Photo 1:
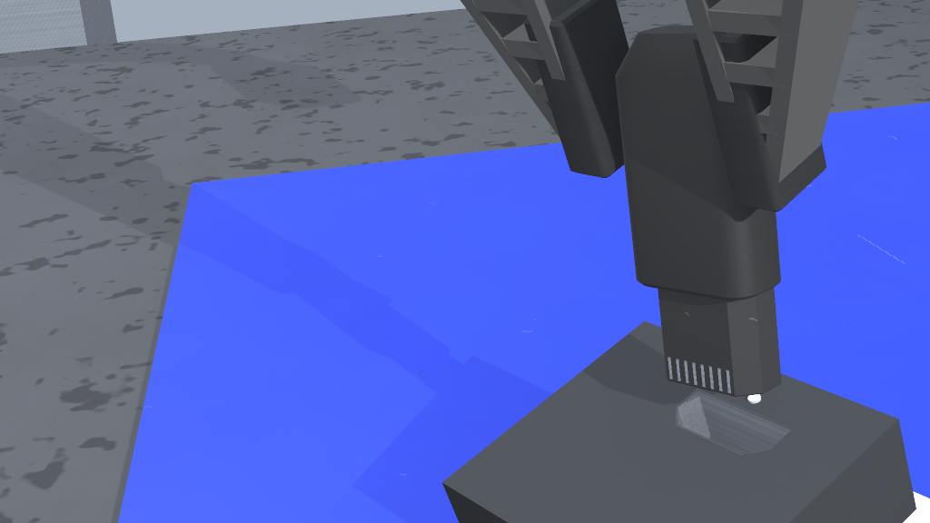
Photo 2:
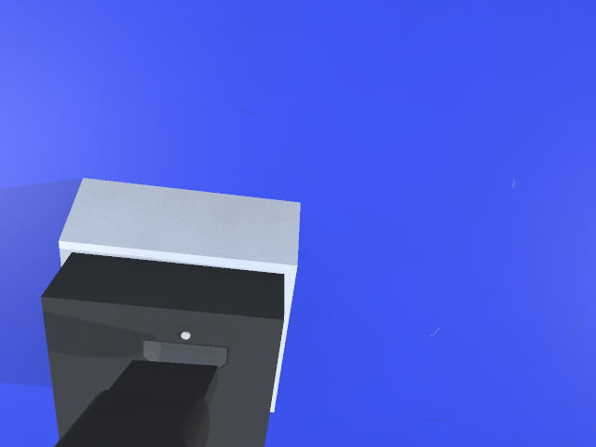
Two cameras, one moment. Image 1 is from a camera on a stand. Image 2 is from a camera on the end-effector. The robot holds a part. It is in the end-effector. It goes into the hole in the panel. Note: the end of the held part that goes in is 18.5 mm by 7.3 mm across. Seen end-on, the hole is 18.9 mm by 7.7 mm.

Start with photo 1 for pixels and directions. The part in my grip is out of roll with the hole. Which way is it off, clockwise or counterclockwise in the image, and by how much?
Counterclockwise, by 5°.
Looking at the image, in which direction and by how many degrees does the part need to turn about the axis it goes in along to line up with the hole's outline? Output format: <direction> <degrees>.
clockwise 5
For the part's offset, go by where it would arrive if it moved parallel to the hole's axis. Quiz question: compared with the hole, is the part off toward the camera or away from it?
Away from it
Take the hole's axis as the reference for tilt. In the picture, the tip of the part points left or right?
left
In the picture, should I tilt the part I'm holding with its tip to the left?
No
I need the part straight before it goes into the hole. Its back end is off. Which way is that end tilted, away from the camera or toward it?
Away from the camera.
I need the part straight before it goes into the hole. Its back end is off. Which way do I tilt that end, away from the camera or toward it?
Toward the camera.
